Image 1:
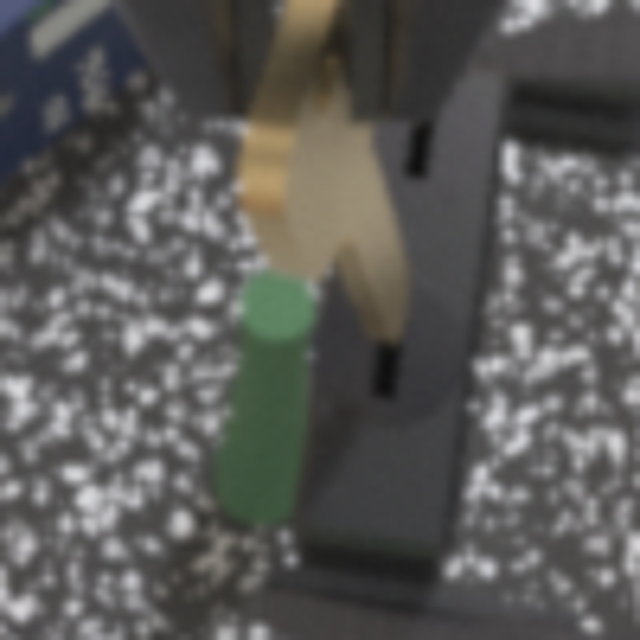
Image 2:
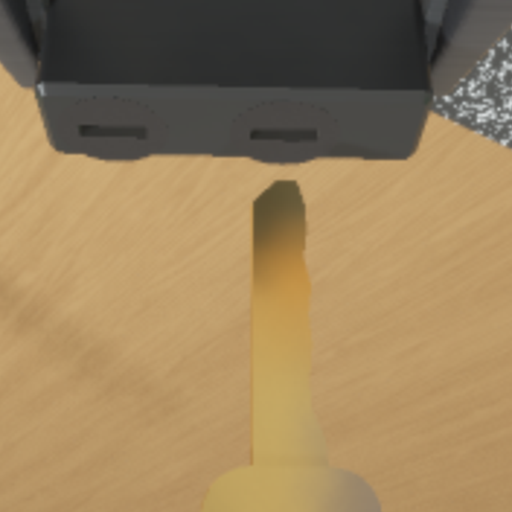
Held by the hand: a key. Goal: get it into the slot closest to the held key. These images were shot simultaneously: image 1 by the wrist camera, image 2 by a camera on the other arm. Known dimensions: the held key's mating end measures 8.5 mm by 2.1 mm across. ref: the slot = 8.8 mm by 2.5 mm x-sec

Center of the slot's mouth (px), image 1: [388, 353]
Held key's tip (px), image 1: [390, 327]
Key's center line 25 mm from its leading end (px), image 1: [353, 221]
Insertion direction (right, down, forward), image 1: [0.00, 0.35, 0.94]
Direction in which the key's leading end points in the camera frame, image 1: [0.15, 0.36, 0.92]
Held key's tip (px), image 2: [285, 183]
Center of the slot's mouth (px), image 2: [284, 134]
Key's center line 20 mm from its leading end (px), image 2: [287, 342]
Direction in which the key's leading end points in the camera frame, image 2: [0.00, -0.91, 0.42]
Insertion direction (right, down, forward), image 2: [0.01, -0.83, 0.55]
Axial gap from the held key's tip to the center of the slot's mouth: 7.5 mm
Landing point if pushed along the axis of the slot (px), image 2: [284, 134]
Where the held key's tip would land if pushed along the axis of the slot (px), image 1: [388, 353]
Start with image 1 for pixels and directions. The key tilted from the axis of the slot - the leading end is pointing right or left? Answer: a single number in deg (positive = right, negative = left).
9
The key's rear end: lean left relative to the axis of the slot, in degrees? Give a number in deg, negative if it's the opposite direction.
9
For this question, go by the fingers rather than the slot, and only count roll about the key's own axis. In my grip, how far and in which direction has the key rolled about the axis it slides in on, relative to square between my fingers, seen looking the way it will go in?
15° clockwise
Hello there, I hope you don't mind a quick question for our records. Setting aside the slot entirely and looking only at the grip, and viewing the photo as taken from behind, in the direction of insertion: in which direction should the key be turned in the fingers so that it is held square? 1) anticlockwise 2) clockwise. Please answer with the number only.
1
